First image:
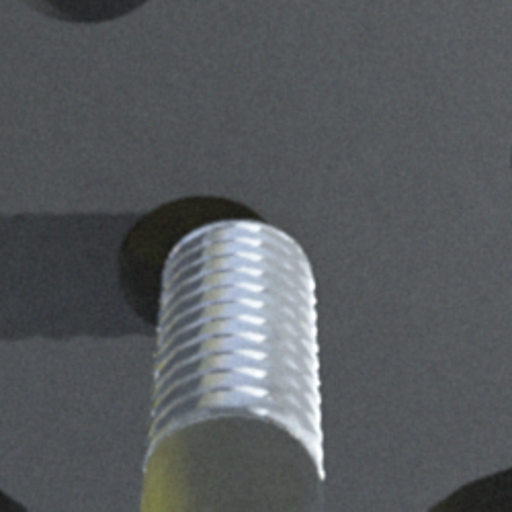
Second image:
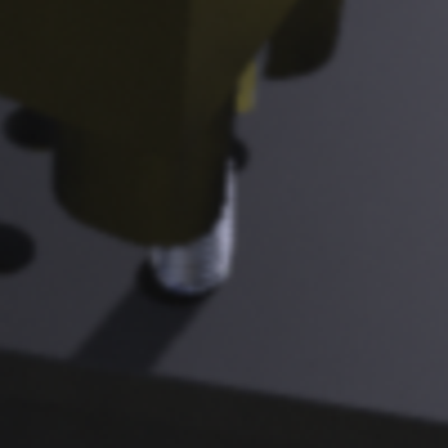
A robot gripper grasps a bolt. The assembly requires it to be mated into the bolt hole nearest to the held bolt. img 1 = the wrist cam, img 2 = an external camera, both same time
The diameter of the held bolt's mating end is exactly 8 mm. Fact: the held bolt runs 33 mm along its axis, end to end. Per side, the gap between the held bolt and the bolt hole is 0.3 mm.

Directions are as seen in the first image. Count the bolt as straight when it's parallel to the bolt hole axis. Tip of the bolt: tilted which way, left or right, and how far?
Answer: 6° to the right
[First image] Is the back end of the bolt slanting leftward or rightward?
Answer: It slants leftward.
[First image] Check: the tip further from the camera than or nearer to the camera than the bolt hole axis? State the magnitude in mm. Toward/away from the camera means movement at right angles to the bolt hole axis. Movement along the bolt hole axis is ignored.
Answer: Further, 0.9 mm
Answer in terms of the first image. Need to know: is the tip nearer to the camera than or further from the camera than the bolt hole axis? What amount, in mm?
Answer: Further, 0.9 mm
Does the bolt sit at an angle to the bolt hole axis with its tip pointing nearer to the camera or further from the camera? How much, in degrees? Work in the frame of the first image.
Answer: Further, 1°
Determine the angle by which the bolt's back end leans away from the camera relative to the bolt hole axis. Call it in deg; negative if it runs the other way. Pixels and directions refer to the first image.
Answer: -1
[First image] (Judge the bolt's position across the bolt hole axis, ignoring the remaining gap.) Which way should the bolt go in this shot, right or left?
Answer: It should go left.
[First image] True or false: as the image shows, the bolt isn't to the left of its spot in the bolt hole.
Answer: True
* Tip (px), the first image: (237, 279)
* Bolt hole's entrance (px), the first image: (198, 266)
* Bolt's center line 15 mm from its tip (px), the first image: (232, 479)
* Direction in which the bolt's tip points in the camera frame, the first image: [0.00, -0.44, 0.90]
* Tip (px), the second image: (190, 265)
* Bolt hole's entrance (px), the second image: (177, 278)
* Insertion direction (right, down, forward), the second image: [-0.03, 0.69, 0.72]
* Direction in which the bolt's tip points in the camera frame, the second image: [0.03, 0.62, 0.79]
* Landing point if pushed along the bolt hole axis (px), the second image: (190, 269)
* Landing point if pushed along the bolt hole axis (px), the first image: (236, 274)
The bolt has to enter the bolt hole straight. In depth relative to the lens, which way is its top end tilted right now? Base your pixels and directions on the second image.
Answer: Toward the lens
